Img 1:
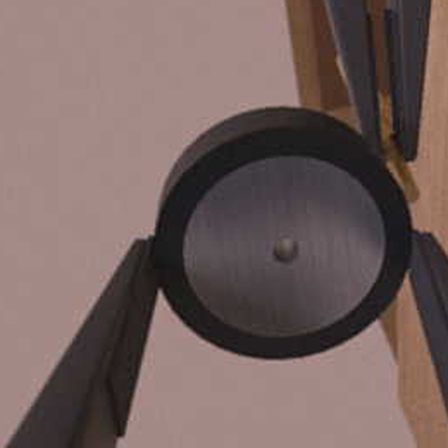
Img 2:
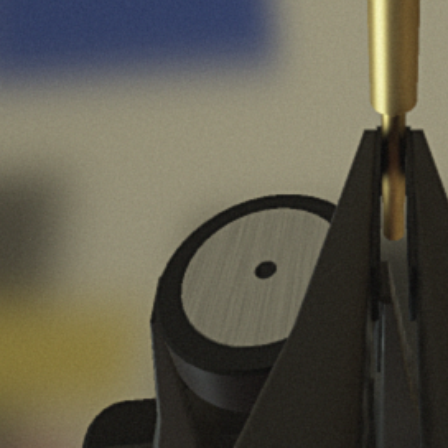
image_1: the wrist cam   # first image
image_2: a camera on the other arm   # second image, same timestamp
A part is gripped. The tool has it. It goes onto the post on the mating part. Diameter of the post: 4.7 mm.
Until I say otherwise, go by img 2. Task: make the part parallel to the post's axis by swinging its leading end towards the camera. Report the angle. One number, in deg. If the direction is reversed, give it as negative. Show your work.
Leading end at [265, 269]
10 mm back along its center line: [273, 298]
If it were straight, that would be at [270, 295]
The difference has a component of 3.6 px closer to the camera
At about 3.85 px/mm, that's 3.6 / 3.85 = 0.9 mm
Its rear end leans asin(0.9 / 10) = 5° that way, so its leading end points farther from the camera
So: 5
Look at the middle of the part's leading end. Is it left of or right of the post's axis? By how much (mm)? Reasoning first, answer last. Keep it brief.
Leading end at [265, 269], post at [393, 231]
Gap along the axis ≈ 9.1 mm
Pushed straight on, it lands at [260, 244]
Its miss has a component of 133.8 px left
Scale that way ≈ 4.64 px/mm
Offset = 133.8 / 4.64 = 28.8 mm
So: 28.8 mm left
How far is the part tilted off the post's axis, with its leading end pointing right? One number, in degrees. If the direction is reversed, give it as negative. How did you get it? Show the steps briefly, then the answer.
Leading end at [265, 269]
10 mm back along its center line: [273, 298]
If it were straight, that would be at [270, 295]
The difference has a component of 2.7 px right
At about 4.39 px/mm, that's 2.7 / 4.39 = 0.6 mm
Its rear end leans asin(0.6 / 10) = 3° that way, so its leading end points left
So: -3
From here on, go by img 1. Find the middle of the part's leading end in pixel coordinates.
[278, 219]
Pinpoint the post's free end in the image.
[409, 194]
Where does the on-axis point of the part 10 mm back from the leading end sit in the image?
[283, 242]
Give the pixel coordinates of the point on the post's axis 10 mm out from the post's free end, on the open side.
[419, 218]
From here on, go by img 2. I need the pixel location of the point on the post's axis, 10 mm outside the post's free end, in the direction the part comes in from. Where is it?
[393, 259]
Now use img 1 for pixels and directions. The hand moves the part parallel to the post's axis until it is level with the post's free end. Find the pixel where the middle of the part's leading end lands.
[277, 198]
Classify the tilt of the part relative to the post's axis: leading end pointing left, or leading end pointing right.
Left
